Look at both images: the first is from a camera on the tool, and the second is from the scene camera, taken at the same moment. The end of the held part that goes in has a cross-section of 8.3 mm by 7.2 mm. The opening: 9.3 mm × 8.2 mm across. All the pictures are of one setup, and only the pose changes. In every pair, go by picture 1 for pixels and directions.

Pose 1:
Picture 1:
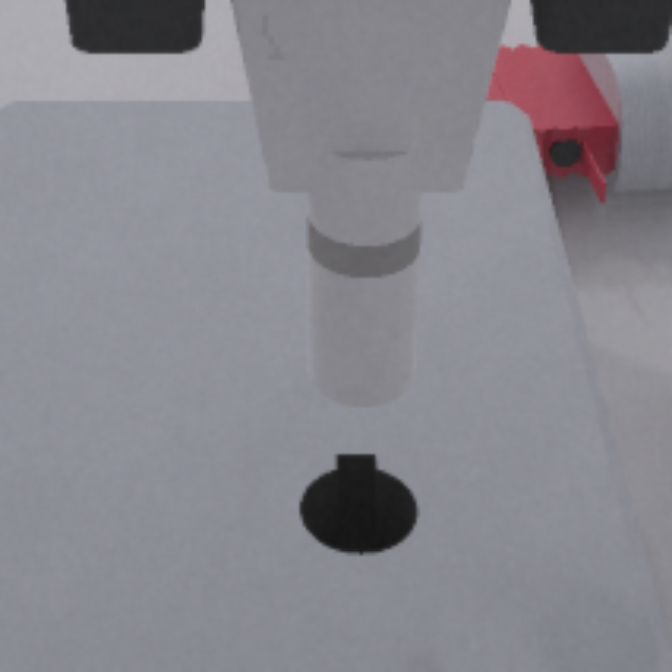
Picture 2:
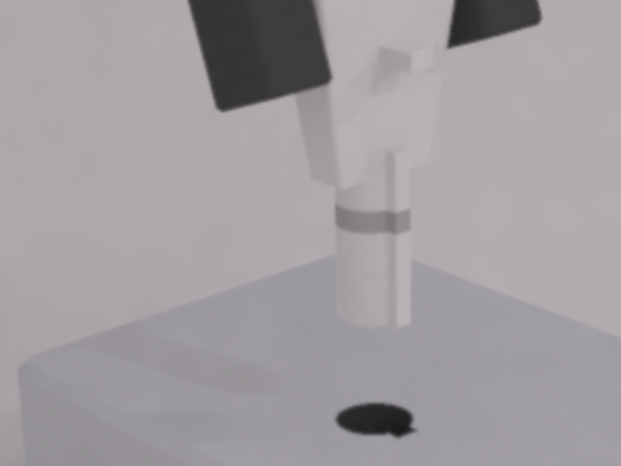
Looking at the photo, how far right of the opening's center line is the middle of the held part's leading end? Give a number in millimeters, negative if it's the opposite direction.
0
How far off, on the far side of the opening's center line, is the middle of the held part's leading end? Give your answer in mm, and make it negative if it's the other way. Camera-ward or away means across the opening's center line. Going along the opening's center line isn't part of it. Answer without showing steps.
0
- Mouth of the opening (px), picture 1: [358, 508]
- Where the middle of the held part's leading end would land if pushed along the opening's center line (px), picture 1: [358, 508]

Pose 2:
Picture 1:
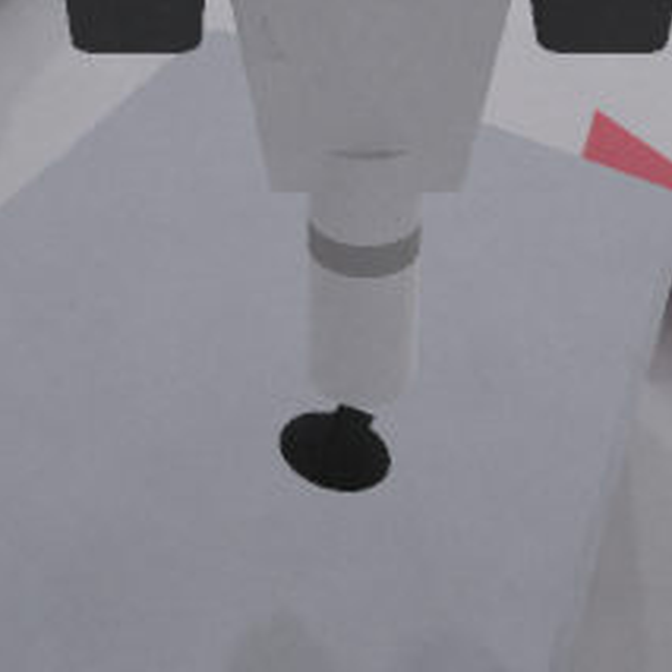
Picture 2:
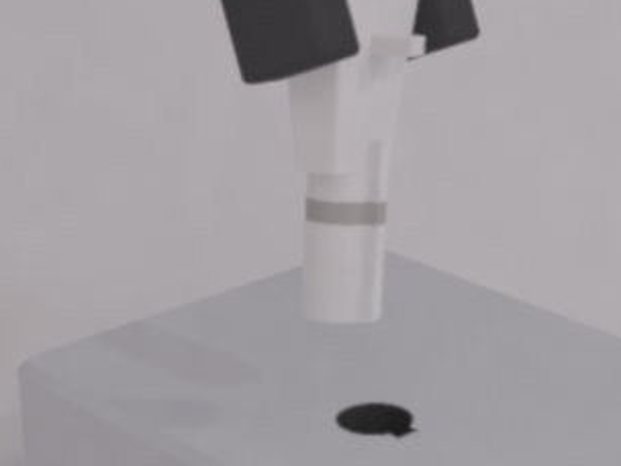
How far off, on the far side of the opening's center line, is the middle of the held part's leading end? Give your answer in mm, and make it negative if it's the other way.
-5
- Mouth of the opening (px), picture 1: [334, 450]
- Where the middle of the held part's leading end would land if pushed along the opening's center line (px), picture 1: [328, 496]

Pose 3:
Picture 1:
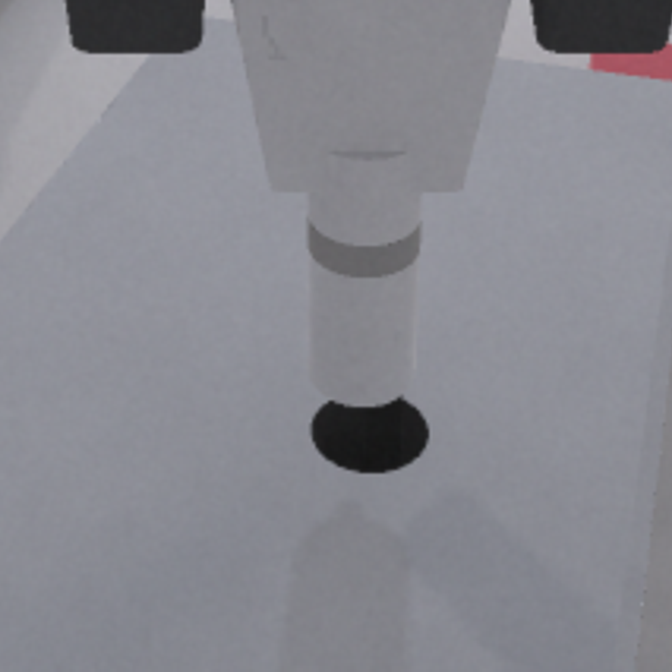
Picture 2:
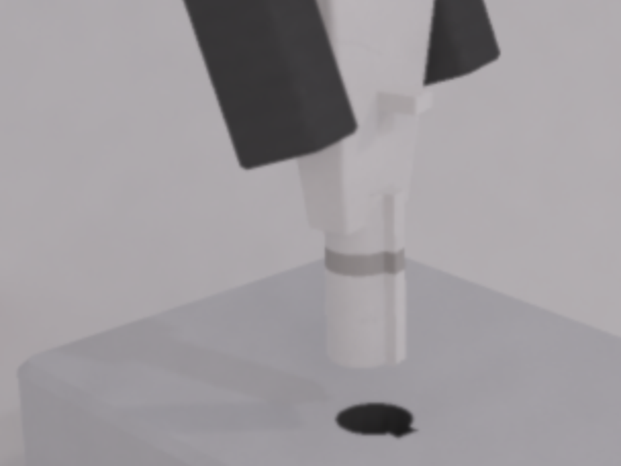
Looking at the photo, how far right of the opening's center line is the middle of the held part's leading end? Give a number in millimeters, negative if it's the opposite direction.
-1
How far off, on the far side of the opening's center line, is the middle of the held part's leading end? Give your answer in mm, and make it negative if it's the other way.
-2
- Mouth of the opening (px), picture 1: [369, 430]
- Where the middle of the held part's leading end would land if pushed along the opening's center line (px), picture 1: [359, 450]

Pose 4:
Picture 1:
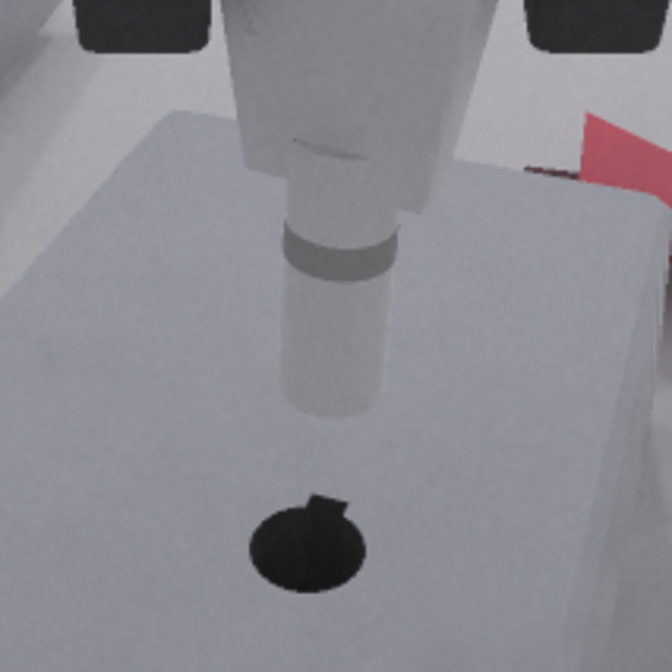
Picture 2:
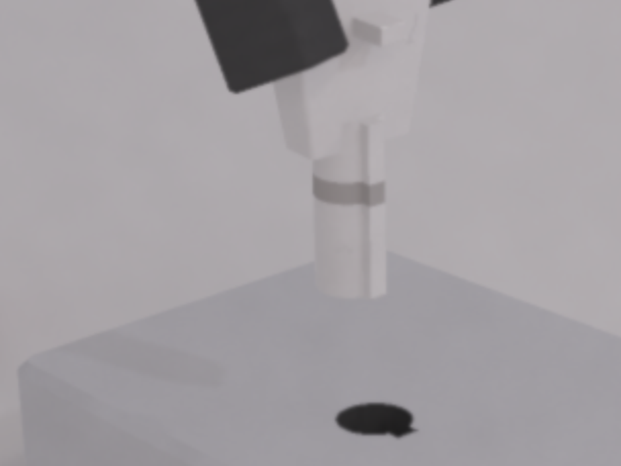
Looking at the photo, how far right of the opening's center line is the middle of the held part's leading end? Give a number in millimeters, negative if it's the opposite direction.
1
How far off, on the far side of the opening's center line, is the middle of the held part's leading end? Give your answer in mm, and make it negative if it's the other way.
-2
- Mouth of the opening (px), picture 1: [307, 548]
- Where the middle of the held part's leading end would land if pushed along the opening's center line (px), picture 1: [326, 567]

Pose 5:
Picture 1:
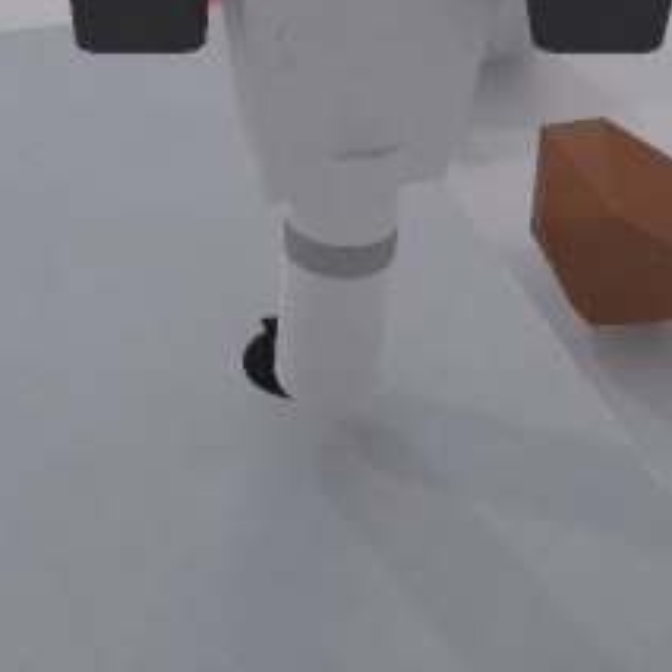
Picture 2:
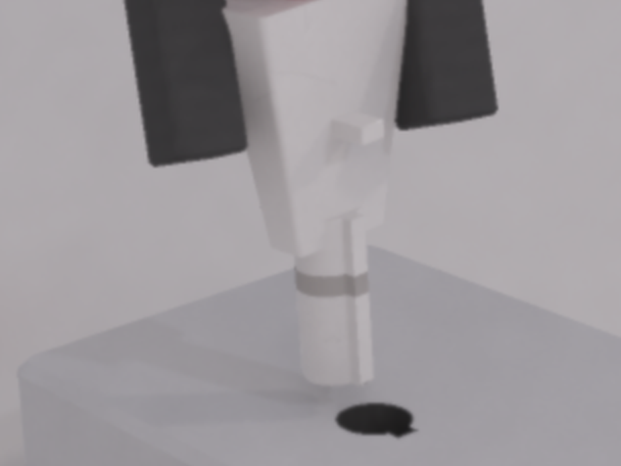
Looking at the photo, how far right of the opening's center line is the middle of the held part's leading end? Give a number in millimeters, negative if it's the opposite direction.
2
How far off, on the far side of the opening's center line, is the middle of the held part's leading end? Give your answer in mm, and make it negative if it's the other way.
-6
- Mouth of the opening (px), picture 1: [300, 360]
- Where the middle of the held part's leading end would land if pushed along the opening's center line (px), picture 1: [327, 417]

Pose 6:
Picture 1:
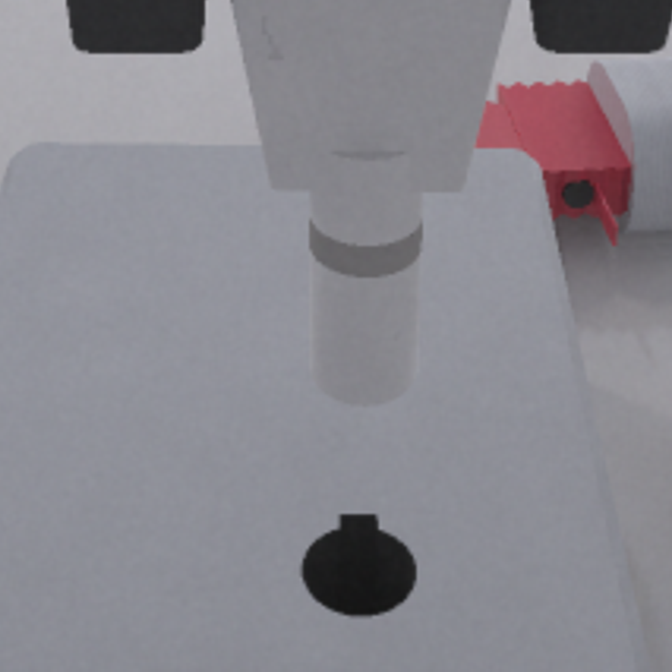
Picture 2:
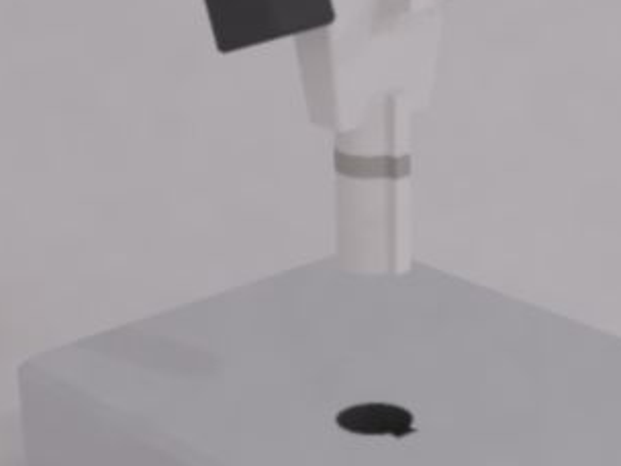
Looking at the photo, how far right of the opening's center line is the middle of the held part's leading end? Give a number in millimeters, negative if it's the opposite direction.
0
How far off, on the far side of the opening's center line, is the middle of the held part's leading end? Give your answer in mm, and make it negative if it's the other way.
0
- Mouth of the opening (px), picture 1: [359, 569]
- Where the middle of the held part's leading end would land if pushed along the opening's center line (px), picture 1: [359, 569]
